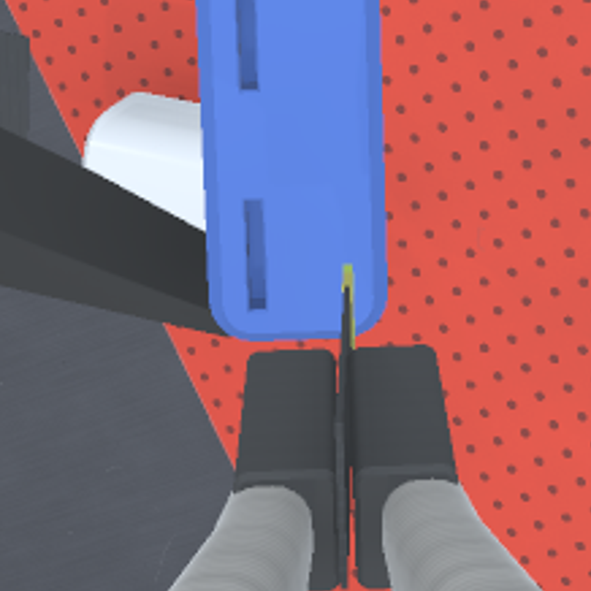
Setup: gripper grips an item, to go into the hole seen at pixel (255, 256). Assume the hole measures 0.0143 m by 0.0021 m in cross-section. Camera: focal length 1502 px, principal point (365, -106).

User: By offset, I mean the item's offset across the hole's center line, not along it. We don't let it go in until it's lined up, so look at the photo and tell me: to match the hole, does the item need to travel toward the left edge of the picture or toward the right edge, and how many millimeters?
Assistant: Toward the left edge, 11.6 mm
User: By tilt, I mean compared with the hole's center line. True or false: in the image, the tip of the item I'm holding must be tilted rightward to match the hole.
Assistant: False
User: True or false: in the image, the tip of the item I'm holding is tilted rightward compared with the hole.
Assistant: True
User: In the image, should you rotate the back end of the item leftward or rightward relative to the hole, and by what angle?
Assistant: Rightward, 2°
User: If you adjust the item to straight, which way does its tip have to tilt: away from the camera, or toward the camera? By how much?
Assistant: Toward the camera, 8 degrees
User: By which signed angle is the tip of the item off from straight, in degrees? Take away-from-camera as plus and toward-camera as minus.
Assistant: +8°
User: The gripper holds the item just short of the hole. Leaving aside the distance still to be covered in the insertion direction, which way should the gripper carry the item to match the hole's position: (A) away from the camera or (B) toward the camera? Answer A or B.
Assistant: B
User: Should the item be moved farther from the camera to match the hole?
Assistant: No
